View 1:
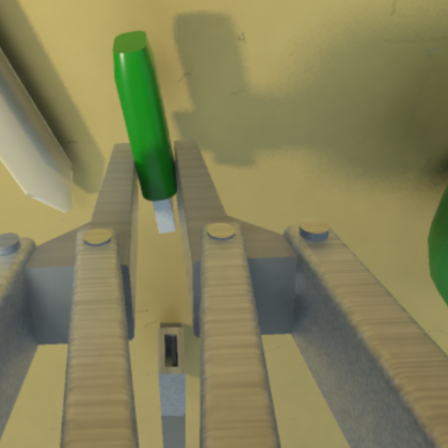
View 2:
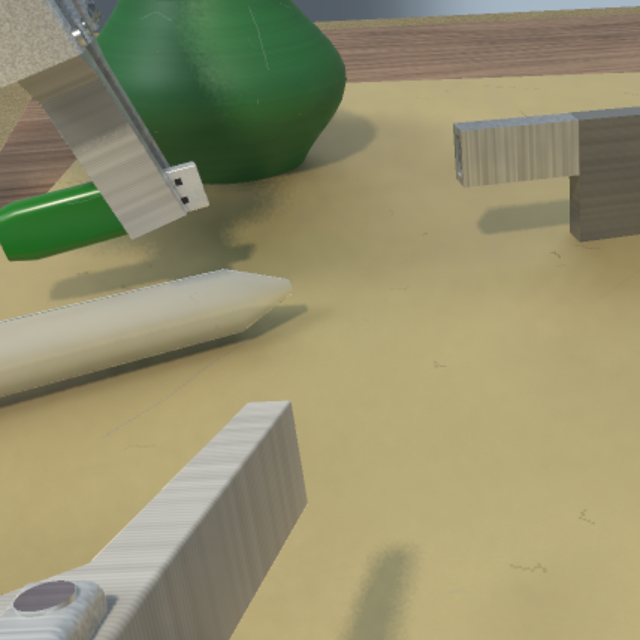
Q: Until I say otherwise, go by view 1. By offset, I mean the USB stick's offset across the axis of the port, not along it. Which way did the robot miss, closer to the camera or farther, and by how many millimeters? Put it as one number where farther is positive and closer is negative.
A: +0.8 mm
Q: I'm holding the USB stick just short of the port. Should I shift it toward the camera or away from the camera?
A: I should shift it toward the camera.
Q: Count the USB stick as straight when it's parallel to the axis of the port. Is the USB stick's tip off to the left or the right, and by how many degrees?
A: The right, 8°
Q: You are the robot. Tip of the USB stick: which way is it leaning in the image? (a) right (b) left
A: a
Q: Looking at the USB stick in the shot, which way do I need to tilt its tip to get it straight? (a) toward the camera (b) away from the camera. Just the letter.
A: b
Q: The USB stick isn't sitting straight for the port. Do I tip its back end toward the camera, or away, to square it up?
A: Toward
